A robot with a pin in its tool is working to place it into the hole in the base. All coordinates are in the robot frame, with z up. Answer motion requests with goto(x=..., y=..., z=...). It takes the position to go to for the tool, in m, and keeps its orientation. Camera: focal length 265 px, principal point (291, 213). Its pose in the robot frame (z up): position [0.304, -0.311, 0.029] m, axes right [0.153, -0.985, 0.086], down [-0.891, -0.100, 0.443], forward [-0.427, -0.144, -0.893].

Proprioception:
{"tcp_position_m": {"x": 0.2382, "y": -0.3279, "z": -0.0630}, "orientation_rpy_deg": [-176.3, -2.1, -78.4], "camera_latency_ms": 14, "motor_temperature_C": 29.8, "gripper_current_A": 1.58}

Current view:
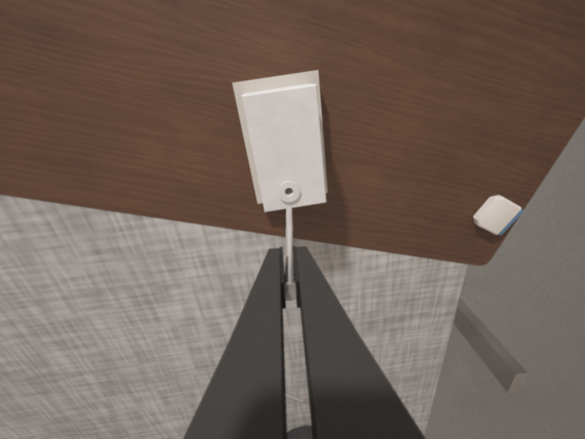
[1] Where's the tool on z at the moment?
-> -0.0630 m
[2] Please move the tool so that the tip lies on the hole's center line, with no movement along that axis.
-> goto(x=0.2464, y=-0.3268, z=-0.0630)
